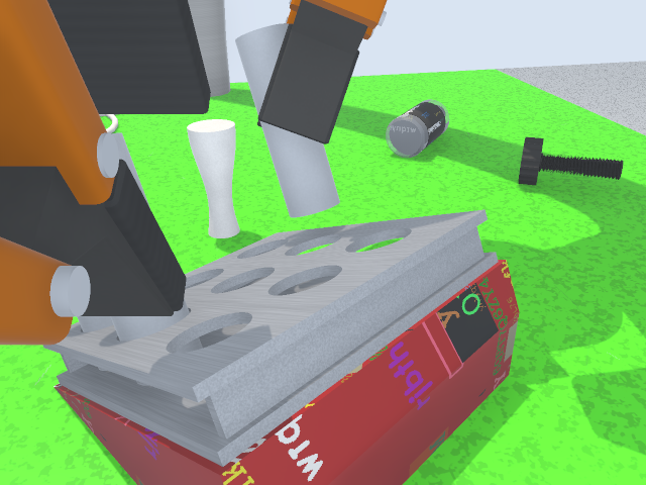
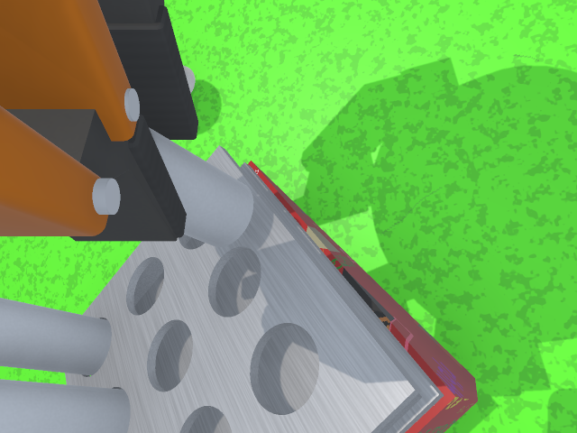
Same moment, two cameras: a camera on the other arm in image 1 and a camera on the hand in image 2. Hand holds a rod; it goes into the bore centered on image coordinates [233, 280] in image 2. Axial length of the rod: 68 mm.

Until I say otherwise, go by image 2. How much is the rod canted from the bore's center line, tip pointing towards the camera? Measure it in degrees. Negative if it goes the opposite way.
-2
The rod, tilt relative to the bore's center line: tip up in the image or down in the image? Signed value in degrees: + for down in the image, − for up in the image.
-1
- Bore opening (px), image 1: [313, 244]
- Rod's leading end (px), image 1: [314, 208]
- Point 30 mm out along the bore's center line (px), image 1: [287, 165]
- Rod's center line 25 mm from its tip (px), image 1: [296, 146]
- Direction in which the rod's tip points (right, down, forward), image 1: [0.28, 0.93, 0.22]
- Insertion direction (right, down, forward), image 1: [0.30, 0.94, 0.19]
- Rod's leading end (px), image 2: [227, 214]
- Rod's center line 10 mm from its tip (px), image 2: [202, 201]
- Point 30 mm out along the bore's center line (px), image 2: [151, 250]
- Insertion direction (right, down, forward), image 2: [0.60, 0.36, 0.71]
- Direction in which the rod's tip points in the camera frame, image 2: [0.59, 0.34, 0.73]
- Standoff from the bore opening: 10.1 mm
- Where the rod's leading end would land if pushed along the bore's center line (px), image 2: [249, 225]
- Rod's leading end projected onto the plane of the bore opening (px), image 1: [322, 233]
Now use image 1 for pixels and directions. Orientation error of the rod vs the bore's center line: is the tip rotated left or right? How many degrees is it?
1° left
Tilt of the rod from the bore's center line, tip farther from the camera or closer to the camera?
Farther
